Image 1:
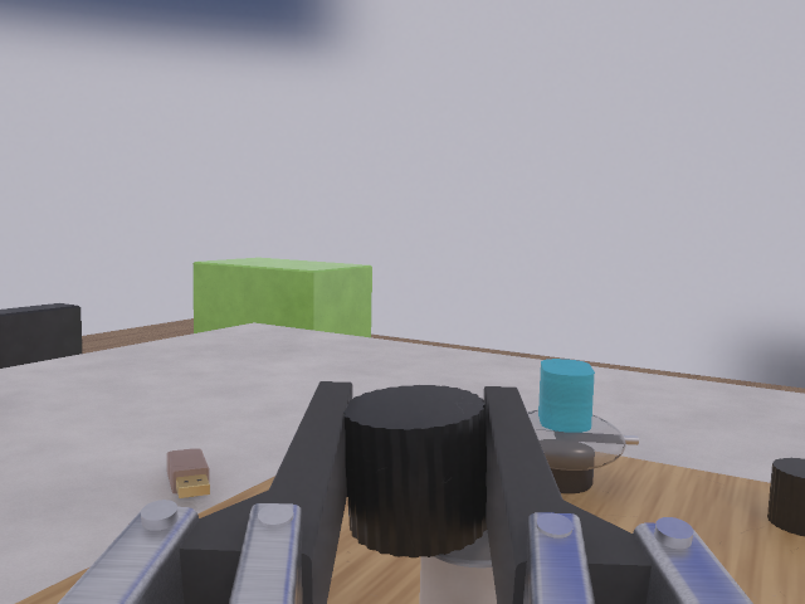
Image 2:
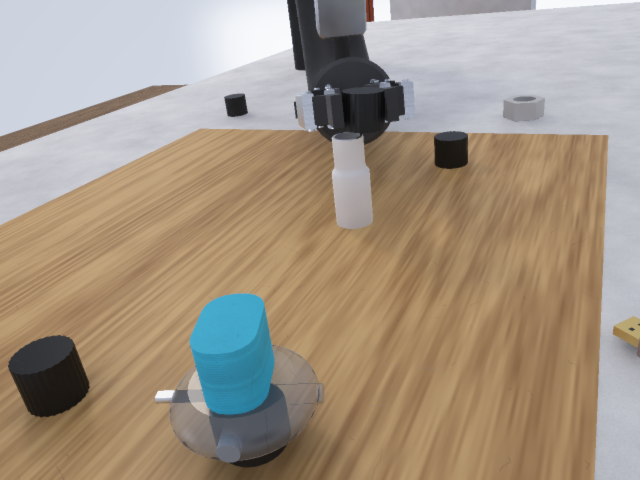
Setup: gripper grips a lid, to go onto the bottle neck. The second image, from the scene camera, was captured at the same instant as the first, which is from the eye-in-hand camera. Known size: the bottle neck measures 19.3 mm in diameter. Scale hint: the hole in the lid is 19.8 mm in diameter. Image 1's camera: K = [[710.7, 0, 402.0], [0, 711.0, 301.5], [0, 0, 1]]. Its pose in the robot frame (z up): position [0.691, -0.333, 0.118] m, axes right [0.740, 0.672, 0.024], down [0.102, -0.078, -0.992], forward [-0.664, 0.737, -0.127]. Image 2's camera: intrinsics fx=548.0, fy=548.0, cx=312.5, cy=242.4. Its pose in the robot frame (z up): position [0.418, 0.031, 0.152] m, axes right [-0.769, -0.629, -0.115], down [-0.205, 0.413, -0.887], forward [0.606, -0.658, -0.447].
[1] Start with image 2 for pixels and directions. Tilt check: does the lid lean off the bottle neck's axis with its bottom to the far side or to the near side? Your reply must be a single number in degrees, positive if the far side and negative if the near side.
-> -3

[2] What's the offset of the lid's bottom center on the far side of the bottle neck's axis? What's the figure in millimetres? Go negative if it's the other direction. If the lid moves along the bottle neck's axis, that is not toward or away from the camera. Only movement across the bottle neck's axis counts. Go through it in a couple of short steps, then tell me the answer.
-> Image 2: bottom at (363,128), bottle neck at (347,135)
Image 1: bottom at (418,521), bottle neck at (473,540)
Let g be the gap along the axis, d the offset away from image 2's camera, and s the offset to the right in image 2
s ≈ 10.1 mm
In image 2 it looks 3.4 mm out along the axis: 0.96 g + 0.27 d = 3.4
In image 1 it looks 2.5 mm out along the axis: 0.9 g - 0.43 d - 0.01 s = 2.5
Solving: g = 3.3 mm, d = 0.9 mm
Answer: 0.9

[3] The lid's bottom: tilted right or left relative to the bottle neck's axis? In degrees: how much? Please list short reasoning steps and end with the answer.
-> Bottom at (363,128)
20 mm back along its center line: (363,94)
If it were straight, that would be at (360,95)
The difference has a component of 2.3 px right
At about 1.7 px/mm, that's 2.3 / 1.7 = 1.4 mm
Its top leans asin(1.4 / 20) = 4° that way, so its bottom points left
Answer: 4° left
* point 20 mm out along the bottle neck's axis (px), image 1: (477,435)
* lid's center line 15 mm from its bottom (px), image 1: (415,444)
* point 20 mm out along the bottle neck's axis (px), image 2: (344,103)
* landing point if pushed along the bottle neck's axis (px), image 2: (363,133)
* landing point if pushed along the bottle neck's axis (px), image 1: (418,538)

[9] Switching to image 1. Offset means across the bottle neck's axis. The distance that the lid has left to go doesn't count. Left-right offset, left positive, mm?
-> 10.2 mm
